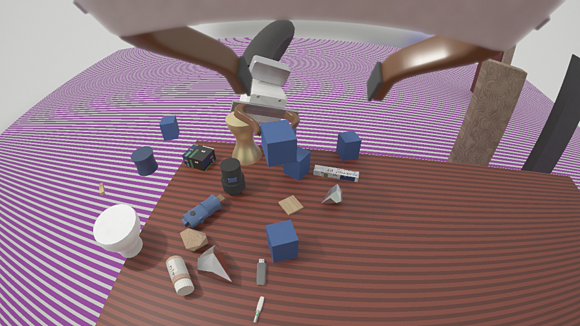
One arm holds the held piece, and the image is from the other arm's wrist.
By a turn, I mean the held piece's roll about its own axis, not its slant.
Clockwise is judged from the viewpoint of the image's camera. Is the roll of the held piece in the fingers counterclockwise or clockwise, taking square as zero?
Counterclockwise
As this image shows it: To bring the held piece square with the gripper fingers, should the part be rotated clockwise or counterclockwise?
Clockwise
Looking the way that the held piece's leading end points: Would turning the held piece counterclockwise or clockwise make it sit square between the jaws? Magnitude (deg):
19° counterclockwise
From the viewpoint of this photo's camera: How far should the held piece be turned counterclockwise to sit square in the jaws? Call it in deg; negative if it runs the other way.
-19
